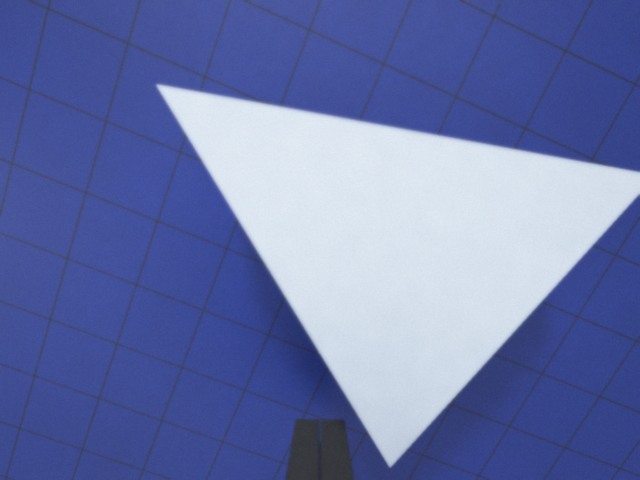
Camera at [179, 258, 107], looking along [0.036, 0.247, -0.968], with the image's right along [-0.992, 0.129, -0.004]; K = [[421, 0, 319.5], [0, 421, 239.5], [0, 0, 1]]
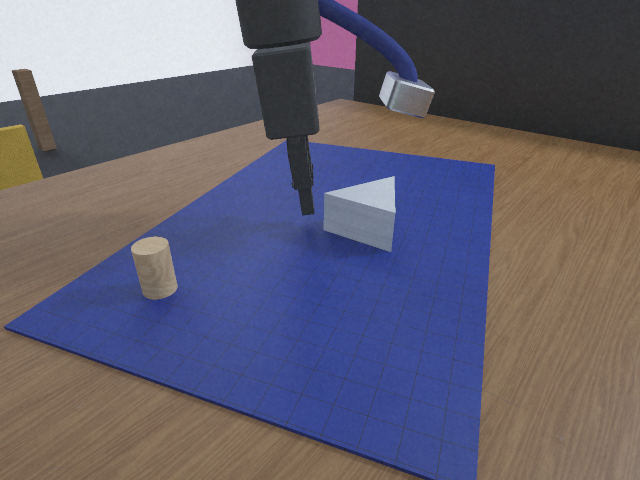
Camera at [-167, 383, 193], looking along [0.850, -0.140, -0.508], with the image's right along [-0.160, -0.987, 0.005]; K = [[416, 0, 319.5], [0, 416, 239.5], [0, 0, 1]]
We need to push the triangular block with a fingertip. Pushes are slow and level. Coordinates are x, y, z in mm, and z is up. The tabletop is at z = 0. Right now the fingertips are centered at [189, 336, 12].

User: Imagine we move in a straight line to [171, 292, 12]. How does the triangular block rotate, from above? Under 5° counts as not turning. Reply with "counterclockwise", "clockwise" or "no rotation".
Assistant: counterclockwise

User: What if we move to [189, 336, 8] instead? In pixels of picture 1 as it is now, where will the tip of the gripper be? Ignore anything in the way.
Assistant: [319, 424]

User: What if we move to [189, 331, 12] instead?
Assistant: [317, 421]

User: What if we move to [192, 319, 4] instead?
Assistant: [302, 362]

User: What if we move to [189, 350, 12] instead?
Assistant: [326, 478]
